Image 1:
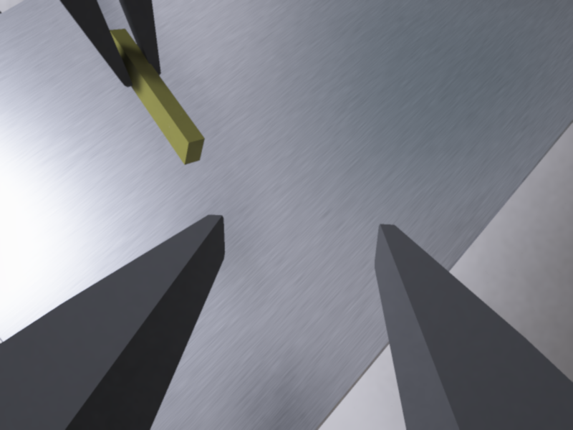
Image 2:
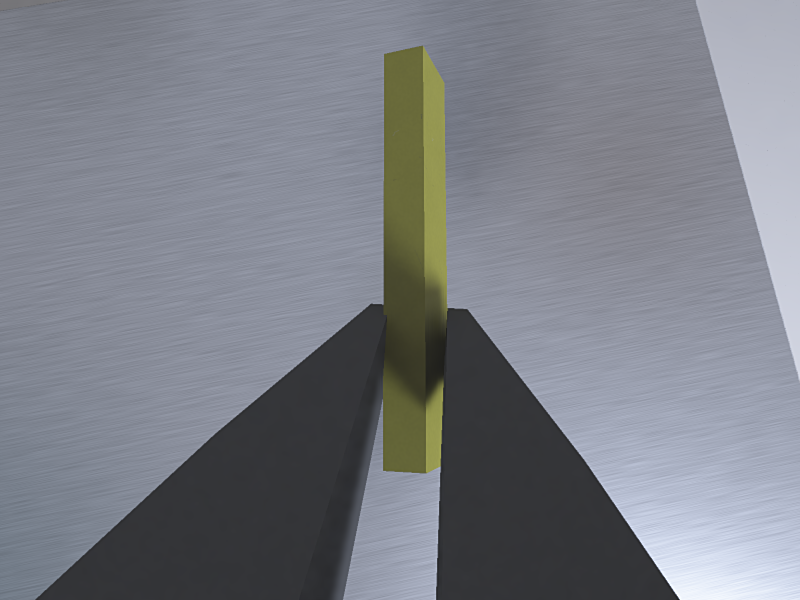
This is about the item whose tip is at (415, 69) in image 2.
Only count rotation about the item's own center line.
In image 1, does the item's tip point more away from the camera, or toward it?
Toward
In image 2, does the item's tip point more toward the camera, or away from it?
Away
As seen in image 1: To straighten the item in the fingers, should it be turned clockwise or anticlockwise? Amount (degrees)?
17° anticlockwise
